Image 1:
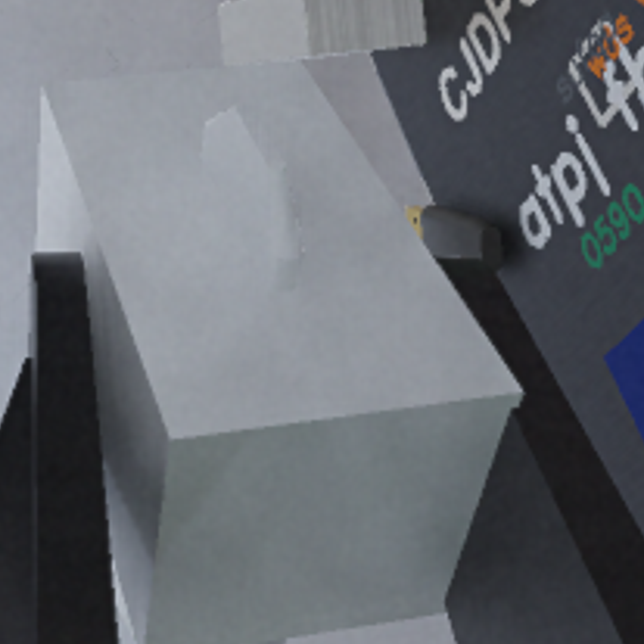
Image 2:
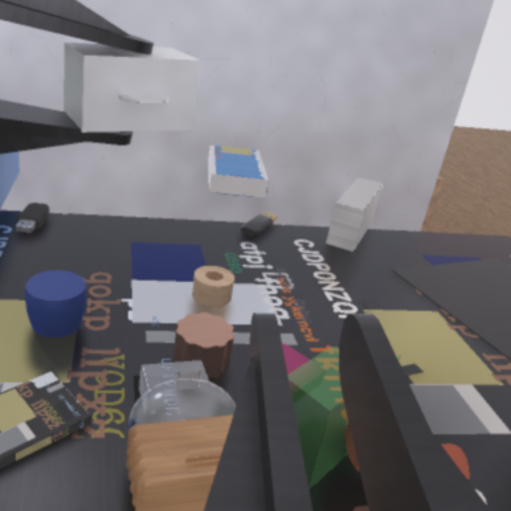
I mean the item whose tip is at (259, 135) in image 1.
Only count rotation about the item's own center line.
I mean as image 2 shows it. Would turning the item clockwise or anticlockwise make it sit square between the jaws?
Clockwise
